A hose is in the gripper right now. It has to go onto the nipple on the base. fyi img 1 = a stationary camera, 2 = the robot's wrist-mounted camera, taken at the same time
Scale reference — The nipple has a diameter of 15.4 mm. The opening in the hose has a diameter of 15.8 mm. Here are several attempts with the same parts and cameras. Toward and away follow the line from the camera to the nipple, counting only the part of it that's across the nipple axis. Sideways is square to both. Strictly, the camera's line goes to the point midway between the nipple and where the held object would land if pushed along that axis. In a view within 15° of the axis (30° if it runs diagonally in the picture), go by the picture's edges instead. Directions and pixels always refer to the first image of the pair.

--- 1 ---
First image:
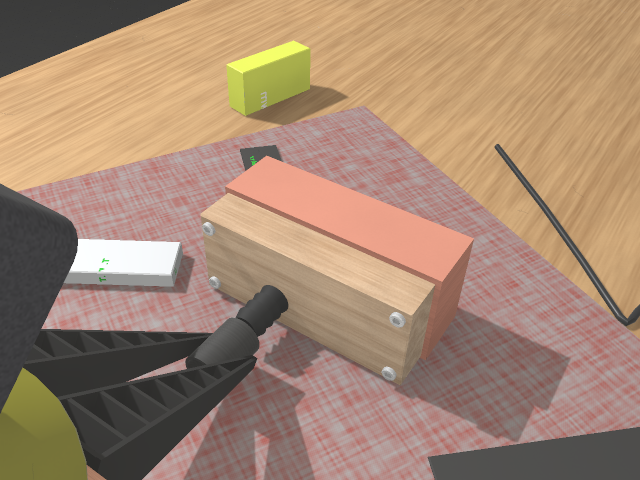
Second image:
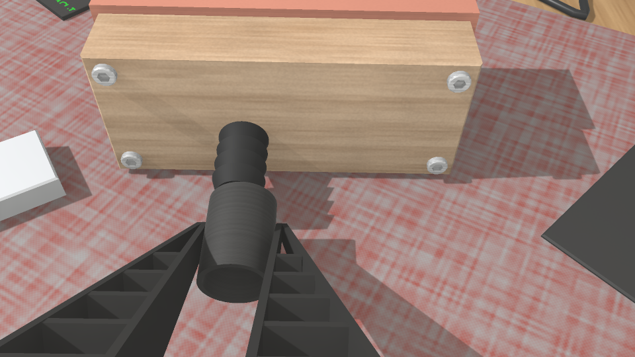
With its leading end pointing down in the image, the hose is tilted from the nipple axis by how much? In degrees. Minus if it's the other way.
0
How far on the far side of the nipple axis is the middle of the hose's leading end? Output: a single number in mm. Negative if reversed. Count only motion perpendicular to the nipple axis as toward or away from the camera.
-2.3
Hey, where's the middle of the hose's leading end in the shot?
(242,334)
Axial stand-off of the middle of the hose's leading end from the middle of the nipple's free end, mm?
4.0 mm

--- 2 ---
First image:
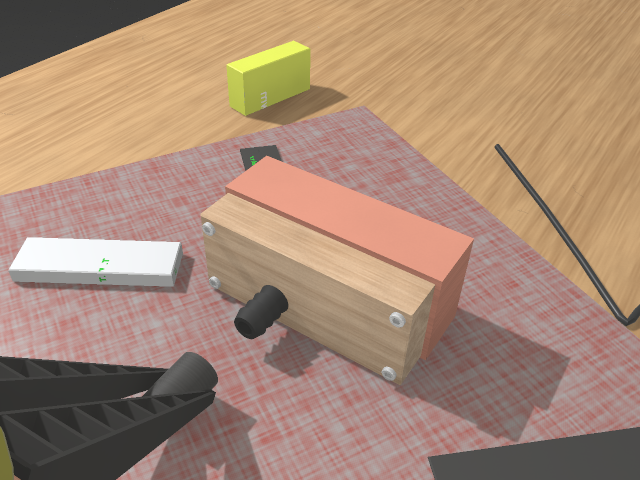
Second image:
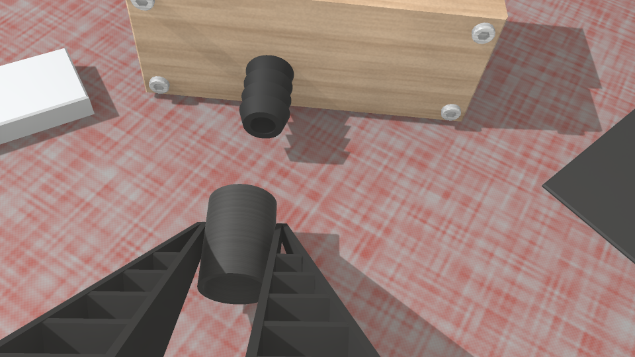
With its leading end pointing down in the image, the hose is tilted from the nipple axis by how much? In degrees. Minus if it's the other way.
-2
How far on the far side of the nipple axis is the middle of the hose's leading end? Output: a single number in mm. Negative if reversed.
3.6
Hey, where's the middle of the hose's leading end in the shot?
(200,368)
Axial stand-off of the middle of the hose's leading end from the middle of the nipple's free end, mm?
25.8 mm

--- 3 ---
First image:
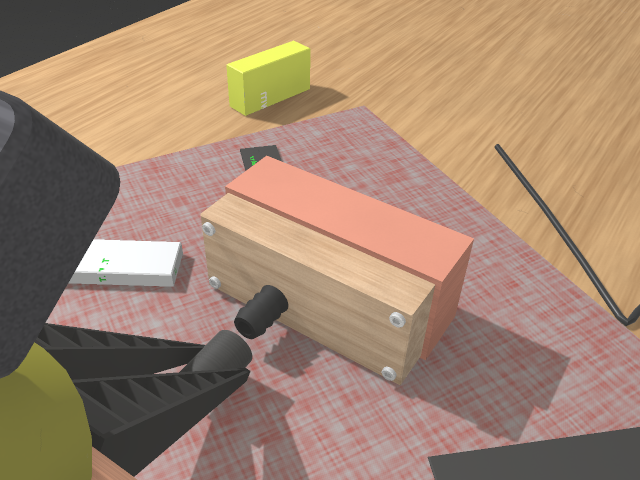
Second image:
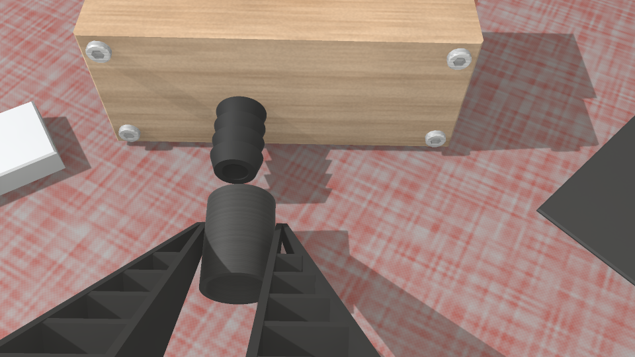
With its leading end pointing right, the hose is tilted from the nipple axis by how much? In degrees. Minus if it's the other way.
-1
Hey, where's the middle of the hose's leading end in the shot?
(235,346)
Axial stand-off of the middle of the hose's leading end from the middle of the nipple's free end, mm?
9.8 mm

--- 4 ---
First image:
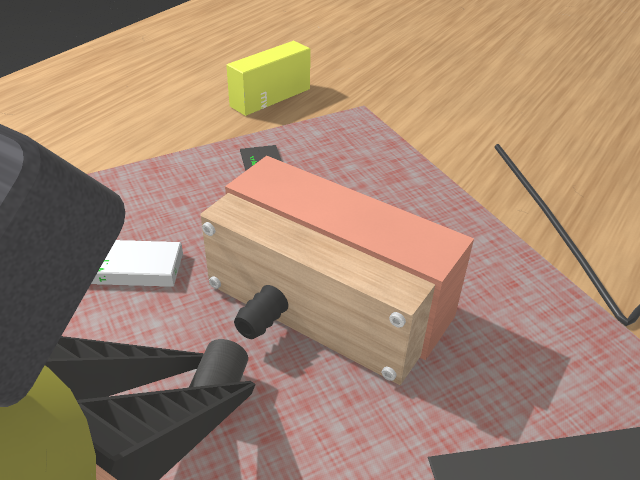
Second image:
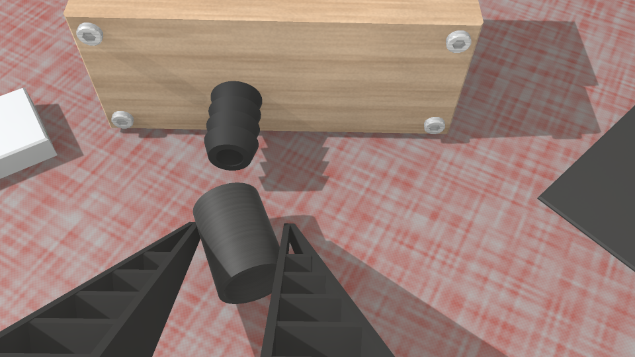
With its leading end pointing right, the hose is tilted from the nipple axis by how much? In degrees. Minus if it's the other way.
-18
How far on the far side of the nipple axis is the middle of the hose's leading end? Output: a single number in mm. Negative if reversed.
5.2
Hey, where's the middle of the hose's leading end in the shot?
(227,353)
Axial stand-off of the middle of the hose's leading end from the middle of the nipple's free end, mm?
11.5 mm
